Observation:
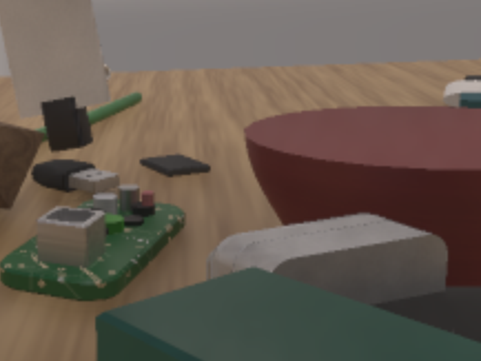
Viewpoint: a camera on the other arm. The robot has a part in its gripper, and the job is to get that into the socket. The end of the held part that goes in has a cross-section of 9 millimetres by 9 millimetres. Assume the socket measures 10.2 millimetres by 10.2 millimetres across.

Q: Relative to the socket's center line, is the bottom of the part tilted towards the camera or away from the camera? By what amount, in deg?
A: towards, 7 degrees
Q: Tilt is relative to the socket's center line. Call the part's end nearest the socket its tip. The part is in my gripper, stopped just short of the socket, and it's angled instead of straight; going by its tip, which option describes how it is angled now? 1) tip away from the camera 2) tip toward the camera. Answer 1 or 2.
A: 2
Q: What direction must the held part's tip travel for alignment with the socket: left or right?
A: left
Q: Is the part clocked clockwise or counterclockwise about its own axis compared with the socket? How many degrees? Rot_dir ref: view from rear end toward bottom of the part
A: Hard to tell from this view: probably between 19 degrees clockwise and 9 degrees counterclockwise. A closer look or another angle would help.
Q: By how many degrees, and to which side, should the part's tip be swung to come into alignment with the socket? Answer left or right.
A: 10 degrees, left
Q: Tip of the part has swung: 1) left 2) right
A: 2
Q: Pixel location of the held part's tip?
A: (72, 147)
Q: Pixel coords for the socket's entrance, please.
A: (70, 215)
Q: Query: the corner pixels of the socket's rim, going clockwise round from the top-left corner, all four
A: (42, 219), (59, 207), (98, 211), (82, 223)
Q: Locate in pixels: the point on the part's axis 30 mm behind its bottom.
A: (47, 27)
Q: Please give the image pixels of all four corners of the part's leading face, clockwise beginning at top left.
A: (49, 152), (61, 147), (94, 142), (83, 147)
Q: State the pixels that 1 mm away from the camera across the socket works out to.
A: 1.2
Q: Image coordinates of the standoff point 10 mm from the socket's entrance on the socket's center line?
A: (69, 175)
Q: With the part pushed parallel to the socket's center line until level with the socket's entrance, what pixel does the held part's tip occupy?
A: (74, 210)
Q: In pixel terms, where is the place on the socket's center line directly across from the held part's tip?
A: (68, 151)
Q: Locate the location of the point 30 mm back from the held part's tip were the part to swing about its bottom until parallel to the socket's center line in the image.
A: (68, 24)
